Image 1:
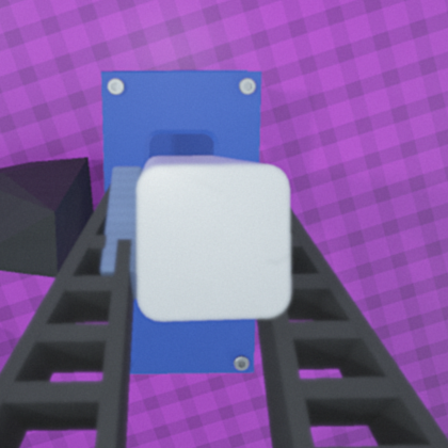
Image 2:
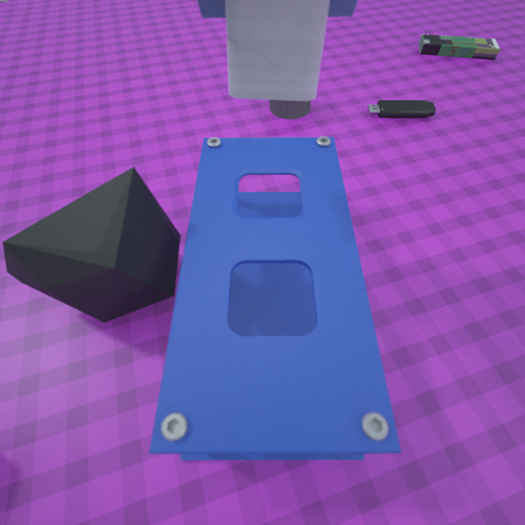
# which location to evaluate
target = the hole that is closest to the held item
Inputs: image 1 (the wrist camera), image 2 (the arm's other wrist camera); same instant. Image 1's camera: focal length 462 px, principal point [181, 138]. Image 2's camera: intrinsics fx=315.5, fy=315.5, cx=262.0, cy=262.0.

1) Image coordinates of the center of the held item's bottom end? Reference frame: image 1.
[184, 195]

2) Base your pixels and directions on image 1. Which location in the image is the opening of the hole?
[181, 166]

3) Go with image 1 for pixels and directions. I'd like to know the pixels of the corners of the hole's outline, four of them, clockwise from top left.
[149, 134], [214, 134], [213, 197], [149, 197]

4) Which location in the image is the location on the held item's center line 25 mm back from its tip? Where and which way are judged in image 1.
[191, 206]

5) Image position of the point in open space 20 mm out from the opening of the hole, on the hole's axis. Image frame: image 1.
[182, 179]

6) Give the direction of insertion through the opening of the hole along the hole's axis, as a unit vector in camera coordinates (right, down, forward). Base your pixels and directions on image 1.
[-0.02, -0.16, 0.99]

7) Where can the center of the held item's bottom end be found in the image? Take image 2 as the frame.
[271, 85]

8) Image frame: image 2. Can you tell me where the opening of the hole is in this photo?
[269, 192]

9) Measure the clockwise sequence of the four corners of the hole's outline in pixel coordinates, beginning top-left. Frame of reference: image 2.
[239, 171], [299, 170], [303, 215], [236, 215]

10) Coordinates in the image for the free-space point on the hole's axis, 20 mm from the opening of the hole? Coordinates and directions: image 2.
[270, 147]

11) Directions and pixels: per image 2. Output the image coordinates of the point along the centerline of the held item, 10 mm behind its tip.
[273, 43]

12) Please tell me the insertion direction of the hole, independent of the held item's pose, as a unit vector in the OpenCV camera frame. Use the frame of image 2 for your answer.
[0.01, 0.56, 0.83]

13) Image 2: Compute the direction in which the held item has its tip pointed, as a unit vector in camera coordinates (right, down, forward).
[-0.04, 0.70, 0.72]

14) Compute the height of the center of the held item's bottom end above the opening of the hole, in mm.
40.0

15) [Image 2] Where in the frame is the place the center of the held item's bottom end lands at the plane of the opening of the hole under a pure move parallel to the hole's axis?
[270, 191]

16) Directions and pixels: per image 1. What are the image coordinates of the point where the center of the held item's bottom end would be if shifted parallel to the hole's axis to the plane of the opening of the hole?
[182, 166]

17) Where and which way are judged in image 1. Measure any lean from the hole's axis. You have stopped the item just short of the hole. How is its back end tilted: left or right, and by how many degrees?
Right, 2°

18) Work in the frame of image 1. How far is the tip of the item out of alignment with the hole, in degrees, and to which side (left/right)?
2 degrees, left

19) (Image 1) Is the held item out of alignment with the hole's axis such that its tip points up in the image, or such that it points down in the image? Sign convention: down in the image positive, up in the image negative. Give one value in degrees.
10
